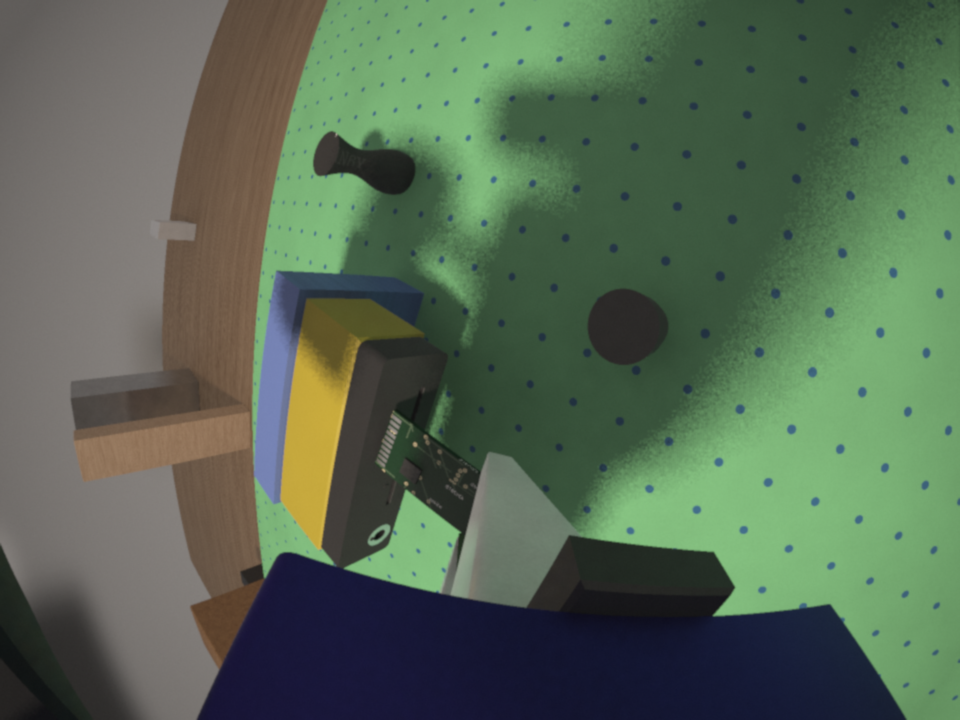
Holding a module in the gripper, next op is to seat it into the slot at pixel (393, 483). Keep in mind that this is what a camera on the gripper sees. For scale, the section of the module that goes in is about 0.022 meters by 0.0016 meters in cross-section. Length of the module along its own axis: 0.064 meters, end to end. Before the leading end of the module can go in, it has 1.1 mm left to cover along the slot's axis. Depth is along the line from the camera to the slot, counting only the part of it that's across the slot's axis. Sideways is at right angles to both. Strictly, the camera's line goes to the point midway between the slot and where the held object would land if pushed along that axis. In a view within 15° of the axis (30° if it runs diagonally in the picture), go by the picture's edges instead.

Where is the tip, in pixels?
(384, 437)
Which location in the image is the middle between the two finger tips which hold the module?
(479, 506)
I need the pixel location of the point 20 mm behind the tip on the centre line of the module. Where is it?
(433, 475)
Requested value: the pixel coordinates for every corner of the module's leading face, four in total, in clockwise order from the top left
(393, 409), (396, 408), (377, 461), (374, 463)
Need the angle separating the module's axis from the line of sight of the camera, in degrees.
66.0
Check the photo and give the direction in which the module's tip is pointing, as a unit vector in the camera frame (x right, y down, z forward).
[-0.79, -0.51, 0.33]
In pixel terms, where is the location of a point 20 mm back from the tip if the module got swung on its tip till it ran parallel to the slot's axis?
(428, 475)
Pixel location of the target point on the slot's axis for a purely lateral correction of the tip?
(395, 484)
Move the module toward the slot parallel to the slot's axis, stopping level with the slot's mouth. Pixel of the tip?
(382, 435)
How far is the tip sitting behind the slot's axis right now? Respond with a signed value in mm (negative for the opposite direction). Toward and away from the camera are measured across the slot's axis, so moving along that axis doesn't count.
-26.4
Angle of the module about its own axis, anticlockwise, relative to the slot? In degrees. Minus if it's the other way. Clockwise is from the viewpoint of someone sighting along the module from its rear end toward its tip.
0.0
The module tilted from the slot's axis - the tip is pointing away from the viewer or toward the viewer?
toward
